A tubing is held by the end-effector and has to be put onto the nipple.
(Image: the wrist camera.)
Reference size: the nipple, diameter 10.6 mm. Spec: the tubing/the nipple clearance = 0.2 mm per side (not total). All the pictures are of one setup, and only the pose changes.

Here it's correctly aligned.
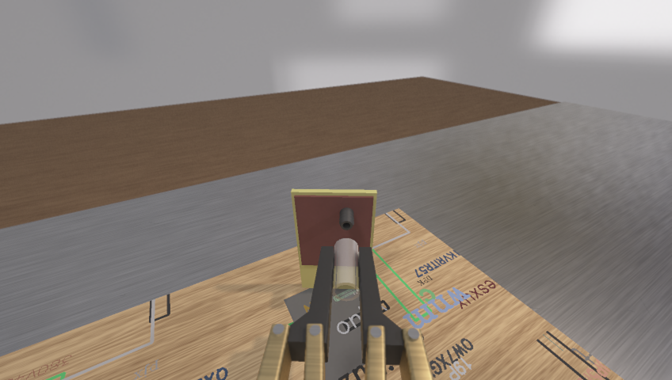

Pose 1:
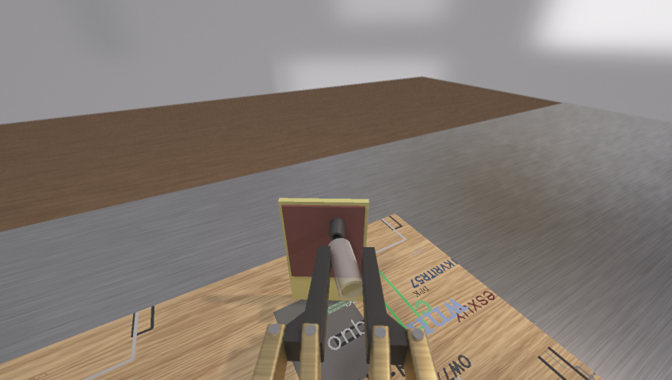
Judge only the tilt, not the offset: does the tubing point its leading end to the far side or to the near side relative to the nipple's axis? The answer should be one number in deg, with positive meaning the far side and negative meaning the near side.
1
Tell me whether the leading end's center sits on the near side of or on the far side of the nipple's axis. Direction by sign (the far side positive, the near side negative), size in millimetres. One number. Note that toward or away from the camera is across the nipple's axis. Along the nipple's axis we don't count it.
0.1
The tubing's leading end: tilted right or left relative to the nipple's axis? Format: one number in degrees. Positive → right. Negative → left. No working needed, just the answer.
-14
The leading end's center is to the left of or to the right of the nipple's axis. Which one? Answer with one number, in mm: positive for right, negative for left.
1.7
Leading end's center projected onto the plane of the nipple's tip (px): x=339, y=237
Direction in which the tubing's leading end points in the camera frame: [-0.20, -0.50, 0.84]

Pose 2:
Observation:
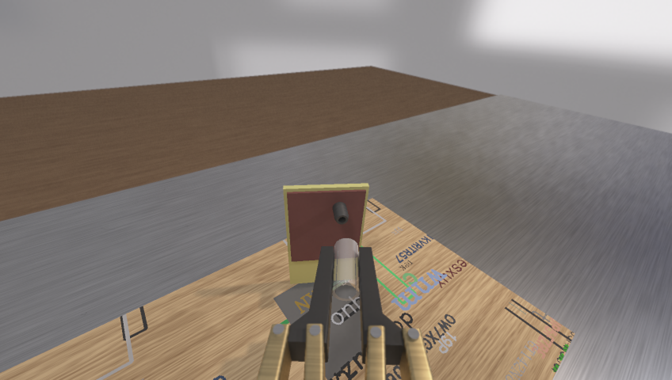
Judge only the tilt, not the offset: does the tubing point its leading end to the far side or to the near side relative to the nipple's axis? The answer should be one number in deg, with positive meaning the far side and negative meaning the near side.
4
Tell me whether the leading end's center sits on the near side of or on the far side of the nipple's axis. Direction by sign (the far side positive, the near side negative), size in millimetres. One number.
0.9
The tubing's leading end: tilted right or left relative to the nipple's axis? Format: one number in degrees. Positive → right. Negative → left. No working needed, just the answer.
9
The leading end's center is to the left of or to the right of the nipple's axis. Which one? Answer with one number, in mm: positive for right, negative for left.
-1.2
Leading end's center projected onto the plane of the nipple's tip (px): x=340, y=221
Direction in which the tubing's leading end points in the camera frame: [0.04, -0.52, 0.85]

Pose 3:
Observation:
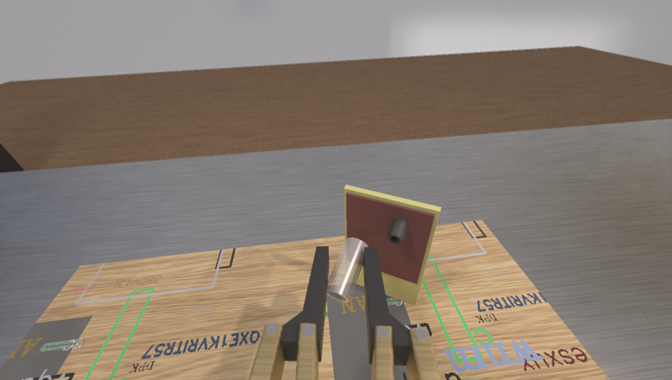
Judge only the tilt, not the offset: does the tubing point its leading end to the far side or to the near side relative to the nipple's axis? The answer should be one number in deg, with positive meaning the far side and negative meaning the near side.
-14
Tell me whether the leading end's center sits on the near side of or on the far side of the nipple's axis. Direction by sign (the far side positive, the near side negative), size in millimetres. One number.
6.9
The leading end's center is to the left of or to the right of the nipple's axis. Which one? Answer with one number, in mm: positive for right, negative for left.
-19.4
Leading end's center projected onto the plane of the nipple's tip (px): x=362, y=233
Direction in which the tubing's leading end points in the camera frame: [0.39, -0.74, 0.55]

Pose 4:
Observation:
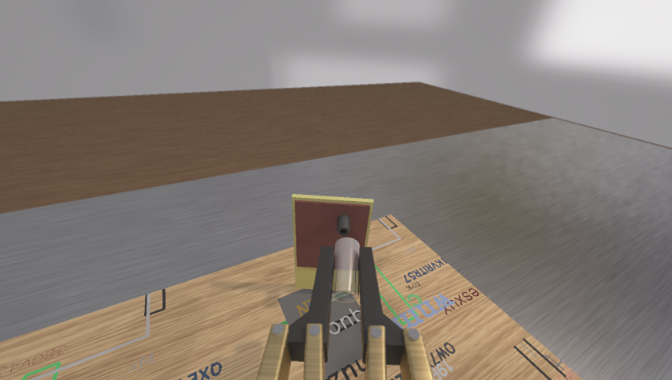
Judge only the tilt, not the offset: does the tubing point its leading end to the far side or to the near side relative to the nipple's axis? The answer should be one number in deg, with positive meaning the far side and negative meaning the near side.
-12
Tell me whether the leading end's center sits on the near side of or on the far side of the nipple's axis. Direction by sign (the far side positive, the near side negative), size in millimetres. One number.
-12.2
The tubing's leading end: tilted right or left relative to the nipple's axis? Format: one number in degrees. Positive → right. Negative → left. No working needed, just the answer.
2
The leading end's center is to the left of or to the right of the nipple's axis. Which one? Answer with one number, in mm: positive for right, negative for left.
2.8
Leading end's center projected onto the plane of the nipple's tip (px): x=347, y=218
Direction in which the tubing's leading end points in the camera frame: [0.07, -0.69, 0.72]

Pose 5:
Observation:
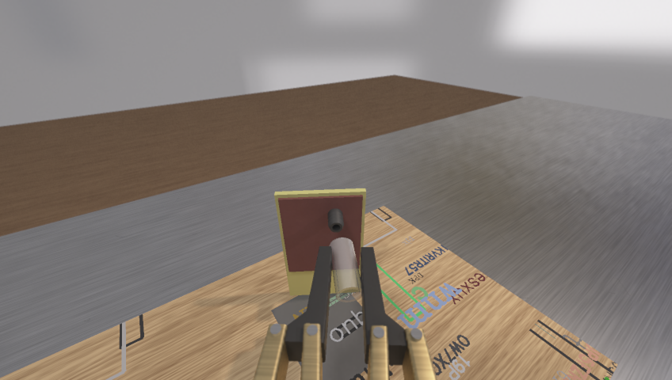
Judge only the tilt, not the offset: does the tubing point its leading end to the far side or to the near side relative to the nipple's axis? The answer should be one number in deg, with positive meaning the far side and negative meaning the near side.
-8
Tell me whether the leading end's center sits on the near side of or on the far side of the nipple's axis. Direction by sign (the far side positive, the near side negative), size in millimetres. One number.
4.7
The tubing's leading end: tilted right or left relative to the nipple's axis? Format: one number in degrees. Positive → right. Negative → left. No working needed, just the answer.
-4
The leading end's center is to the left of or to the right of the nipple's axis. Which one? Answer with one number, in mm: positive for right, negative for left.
2.0
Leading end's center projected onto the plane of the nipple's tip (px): x=339, y=232
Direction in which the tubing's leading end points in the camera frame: [-0.13, -0.62, 0.77]
